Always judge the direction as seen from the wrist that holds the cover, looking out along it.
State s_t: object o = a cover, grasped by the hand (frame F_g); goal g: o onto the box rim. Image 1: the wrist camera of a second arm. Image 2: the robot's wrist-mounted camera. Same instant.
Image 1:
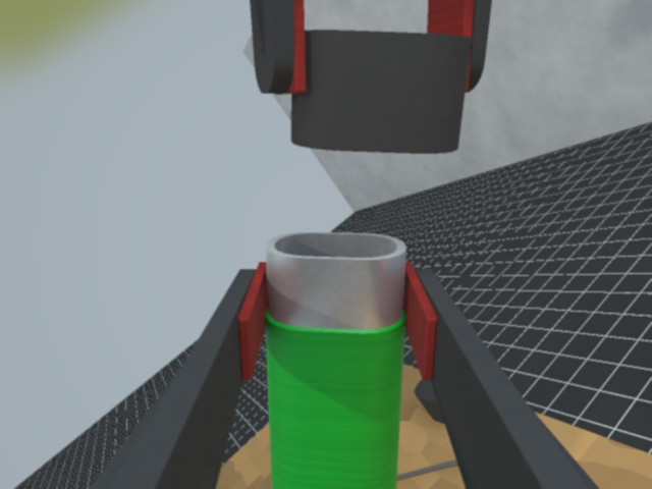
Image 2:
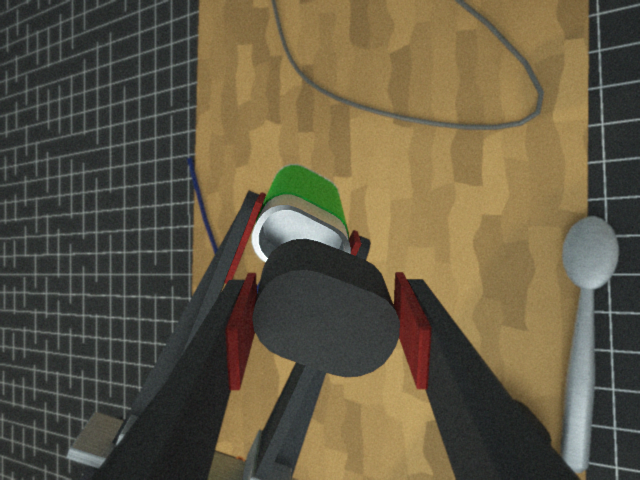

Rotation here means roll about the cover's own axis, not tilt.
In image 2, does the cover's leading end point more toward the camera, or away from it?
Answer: Away

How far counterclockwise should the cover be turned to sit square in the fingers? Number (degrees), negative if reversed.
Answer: 23
